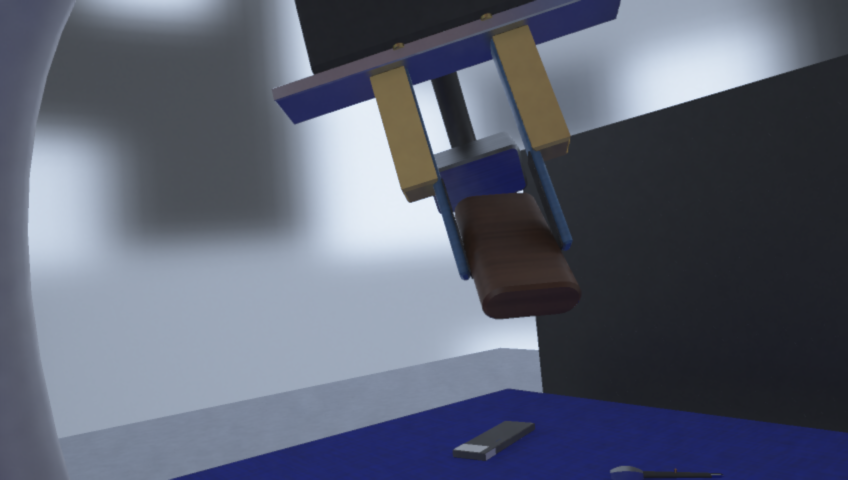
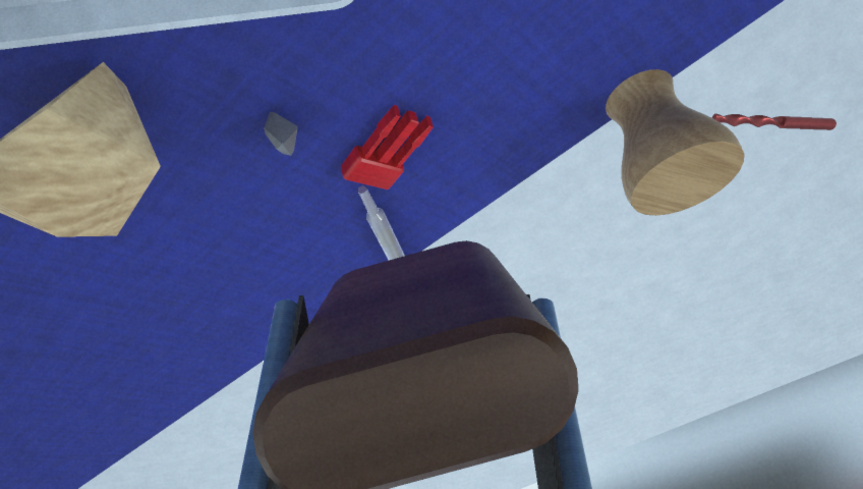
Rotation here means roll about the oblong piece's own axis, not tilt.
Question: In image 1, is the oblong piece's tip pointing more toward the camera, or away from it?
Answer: Toward

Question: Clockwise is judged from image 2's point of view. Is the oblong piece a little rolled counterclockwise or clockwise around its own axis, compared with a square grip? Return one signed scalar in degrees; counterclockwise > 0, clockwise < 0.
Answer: +15

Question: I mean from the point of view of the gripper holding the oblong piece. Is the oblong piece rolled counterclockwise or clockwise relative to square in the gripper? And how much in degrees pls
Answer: 15 degrees counterclockwise

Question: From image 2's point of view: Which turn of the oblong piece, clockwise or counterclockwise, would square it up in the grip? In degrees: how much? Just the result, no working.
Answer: 15 degrees clockwise

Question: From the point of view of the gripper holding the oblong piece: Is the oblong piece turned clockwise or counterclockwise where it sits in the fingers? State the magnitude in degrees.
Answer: 15 degrees counterclockwise
